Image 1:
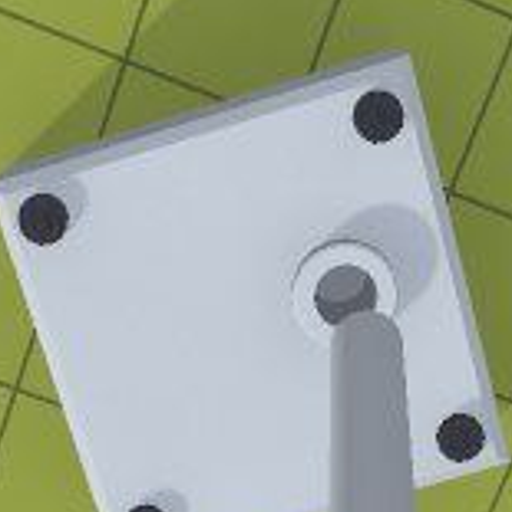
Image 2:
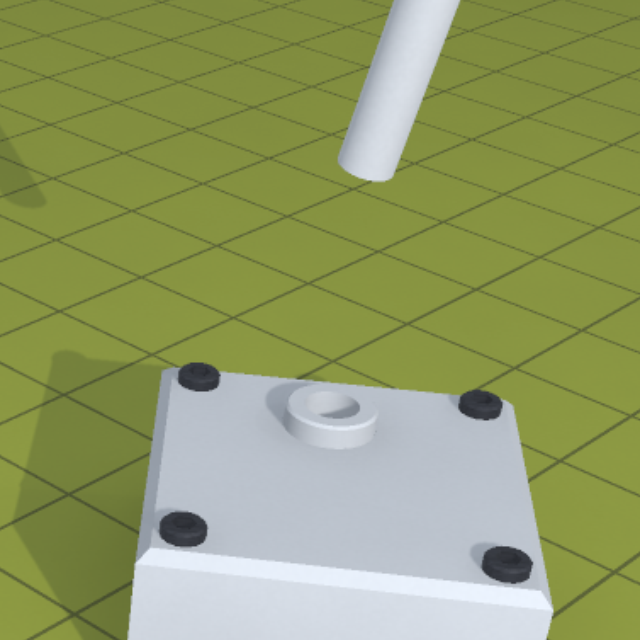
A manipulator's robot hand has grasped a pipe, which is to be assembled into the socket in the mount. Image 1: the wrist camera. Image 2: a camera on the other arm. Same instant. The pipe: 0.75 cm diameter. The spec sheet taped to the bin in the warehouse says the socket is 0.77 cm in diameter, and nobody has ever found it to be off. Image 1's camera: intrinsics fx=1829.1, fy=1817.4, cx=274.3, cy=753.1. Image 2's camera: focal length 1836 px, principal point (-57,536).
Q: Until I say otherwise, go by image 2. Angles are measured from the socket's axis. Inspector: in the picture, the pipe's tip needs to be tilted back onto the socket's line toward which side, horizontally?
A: Right
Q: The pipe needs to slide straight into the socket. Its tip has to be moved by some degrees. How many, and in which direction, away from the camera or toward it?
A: 5 degrees, toward the camera.
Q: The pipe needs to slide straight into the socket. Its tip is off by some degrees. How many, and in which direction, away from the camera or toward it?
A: 5 degrees, away from the camera.
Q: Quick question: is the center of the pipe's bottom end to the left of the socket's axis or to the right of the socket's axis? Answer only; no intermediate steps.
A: Left
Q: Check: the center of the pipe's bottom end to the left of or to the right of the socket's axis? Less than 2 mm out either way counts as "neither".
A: neither
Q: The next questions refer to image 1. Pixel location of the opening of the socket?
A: (346,297)
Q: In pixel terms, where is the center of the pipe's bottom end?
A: (366,345)
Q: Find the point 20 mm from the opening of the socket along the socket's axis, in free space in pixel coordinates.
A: (356,326)
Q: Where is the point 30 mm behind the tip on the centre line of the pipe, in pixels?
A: (371,470)
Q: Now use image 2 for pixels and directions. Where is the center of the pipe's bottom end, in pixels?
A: (365,166)
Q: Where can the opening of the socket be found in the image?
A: (332,404)
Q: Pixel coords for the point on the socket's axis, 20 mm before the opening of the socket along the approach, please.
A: (353,273)
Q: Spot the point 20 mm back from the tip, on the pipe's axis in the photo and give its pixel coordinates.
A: (418,22)
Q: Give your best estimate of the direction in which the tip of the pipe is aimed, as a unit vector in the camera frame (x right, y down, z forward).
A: [-0.18, 0.75, 0.64]
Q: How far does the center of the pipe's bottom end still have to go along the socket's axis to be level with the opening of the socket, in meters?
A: 0.035 m
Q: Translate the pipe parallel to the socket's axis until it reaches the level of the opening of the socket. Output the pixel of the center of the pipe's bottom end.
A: (327,403)
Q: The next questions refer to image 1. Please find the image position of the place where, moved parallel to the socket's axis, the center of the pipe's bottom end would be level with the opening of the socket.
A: (347,291)
